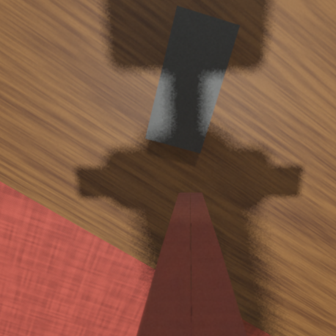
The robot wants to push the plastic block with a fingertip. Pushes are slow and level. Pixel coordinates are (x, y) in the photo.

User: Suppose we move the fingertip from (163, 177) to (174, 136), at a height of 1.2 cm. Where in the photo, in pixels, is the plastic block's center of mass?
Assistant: (189, 84)

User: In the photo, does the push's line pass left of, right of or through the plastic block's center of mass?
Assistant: Through it

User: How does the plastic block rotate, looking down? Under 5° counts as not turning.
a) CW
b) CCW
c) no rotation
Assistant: c
